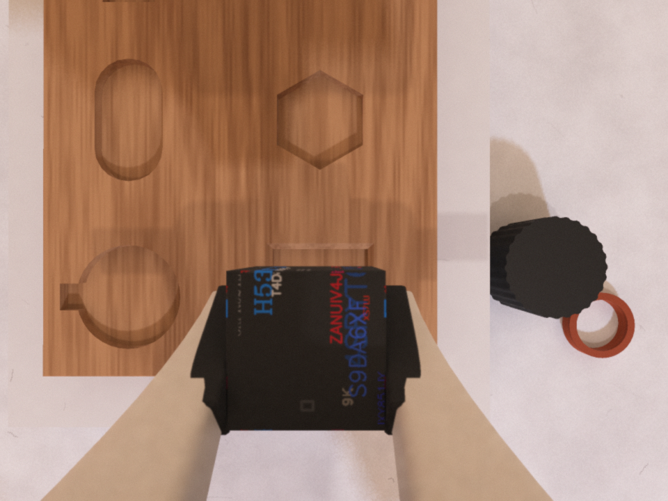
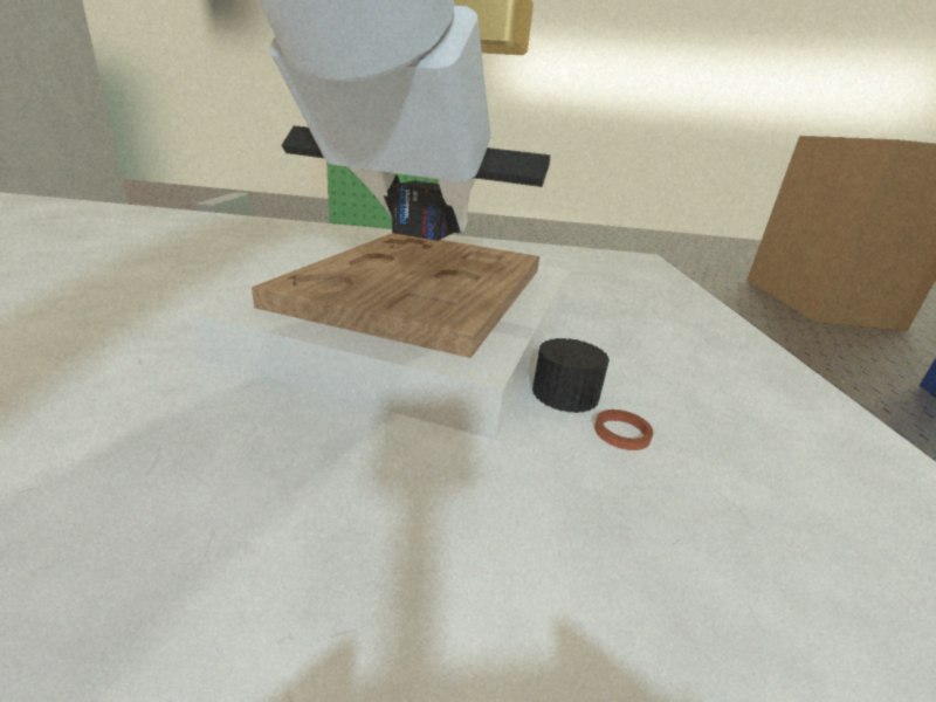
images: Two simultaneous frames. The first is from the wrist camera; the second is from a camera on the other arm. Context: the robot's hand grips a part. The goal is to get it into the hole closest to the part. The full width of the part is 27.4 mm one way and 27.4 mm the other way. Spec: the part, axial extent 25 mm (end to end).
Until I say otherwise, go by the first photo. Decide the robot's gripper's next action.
It's lined up and straight, so push it straight in.
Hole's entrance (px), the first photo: (320, 297)
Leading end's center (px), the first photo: (314, 323)
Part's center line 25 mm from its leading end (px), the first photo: (306, 350)
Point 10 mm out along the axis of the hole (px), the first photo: (318, 300)
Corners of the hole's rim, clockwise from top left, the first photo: (271, 248), (368, 248), (368, 345), (271, 345)
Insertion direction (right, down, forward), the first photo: [0.00, 0.00, 1.00]
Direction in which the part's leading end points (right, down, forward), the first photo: [0.00, 0.00, 1.00]
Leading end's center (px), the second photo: (425, 232)
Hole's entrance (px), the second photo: (421, 303)
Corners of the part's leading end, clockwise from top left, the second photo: (391, 233), (412, 225), (456, 232), (438, 241)
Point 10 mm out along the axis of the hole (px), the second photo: (422, 287)
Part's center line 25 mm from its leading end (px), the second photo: (427, 185)
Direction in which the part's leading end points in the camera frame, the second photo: [-0.09, 0.89, 0.44]
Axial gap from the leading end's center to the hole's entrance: 42.6 mm
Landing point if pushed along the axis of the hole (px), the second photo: (421, 303)
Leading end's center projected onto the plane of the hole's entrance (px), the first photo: (321, 300)
